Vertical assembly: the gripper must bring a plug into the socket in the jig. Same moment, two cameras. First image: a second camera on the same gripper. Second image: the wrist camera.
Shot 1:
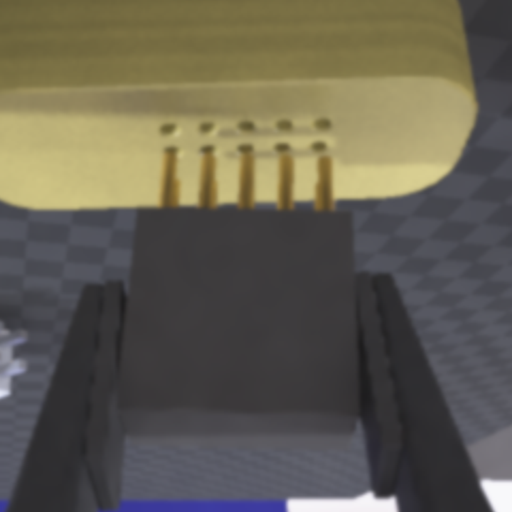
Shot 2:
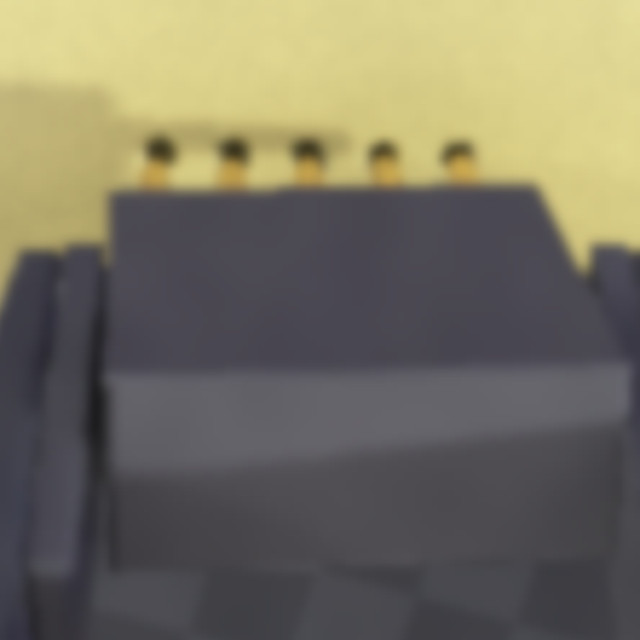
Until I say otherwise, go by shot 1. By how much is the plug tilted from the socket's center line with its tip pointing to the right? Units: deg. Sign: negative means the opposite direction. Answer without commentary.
4.3

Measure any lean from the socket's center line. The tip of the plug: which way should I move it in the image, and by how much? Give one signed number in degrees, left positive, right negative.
4.3°

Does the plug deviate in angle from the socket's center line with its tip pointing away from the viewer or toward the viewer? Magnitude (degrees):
7.2° away

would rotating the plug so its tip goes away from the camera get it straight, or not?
no

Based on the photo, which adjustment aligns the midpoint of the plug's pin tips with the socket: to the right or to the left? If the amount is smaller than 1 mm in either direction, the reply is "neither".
neither

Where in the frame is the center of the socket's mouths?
(245,139)

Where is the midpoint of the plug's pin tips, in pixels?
(247,171)

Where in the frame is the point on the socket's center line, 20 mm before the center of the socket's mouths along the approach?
(253,272)

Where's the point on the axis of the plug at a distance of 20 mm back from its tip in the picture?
(242,299)

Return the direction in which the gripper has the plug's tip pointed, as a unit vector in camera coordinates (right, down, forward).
[0.02, -0.89, 0.45]

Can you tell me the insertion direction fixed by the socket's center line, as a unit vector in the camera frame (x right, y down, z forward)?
[-0.05, -0.94, 0.34]

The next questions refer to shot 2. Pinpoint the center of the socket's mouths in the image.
(308,192)

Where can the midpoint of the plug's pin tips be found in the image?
(308,209)

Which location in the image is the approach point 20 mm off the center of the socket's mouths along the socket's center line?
(309,269)

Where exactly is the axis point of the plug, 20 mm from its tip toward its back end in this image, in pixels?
(336,332)

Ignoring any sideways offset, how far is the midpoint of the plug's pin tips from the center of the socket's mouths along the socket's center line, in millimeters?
5.1 mm

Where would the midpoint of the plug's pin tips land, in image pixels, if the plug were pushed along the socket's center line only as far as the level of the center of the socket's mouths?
(307,192)

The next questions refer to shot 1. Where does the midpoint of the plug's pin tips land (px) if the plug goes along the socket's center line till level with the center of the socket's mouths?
(245,139)

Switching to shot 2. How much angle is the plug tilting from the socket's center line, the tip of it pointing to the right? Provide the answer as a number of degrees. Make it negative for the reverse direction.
-4.5

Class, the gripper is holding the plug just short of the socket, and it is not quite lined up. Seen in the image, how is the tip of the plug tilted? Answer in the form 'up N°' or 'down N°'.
up 7.0°

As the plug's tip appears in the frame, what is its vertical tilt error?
Tip tilted up
